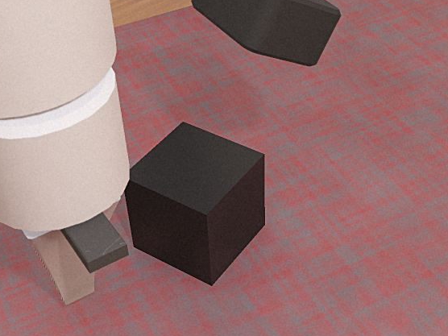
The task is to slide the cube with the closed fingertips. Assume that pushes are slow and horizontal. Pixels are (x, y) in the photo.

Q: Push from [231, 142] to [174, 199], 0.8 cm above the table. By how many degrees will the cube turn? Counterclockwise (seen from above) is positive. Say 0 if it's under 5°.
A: 38
